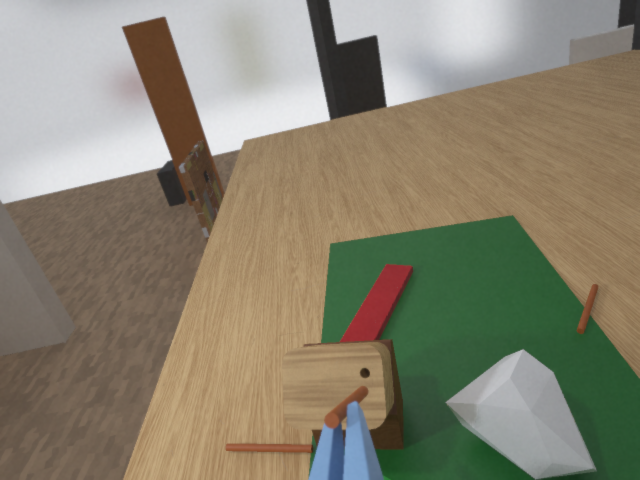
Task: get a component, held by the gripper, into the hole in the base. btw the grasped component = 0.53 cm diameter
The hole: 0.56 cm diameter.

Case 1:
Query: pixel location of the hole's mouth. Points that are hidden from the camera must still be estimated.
[365, 373]
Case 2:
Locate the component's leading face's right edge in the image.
[368, 391]
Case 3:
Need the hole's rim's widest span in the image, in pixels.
10
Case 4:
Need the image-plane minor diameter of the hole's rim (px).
10
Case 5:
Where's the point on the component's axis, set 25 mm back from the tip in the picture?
[353, 400]
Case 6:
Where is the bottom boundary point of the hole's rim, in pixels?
[365, 378]
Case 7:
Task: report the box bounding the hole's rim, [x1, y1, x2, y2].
[360, 368, 370, 378]
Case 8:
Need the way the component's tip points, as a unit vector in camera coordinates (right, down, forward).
[0.26, 0.18, 0.95]
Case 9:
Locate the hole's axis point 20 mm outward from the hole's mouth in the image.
[359, 376]
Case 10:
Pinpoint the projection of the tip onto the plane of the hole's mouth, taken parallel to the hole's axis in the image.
[371, 384]
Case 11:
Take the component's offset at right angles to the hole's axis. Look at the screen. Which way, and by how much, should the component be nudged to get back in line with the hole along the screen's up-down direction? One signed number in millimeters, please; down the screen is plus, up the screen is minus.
-5.9 mm
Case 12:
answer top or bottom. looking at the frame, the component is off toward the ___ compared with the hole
bottom
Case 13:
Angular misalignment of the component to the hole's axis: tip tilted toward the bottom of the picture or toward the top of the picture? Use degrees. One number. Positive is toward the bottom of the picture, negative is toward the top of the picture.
-1
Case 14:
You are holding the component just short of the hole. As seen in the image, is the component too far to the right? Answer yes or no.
Yes
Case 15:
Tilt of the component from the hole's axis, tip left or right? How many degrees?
0°
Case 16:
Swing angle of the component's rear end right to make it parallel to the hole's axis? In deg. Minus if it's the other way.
0
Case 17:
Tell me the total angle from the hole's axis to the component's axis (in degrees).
1
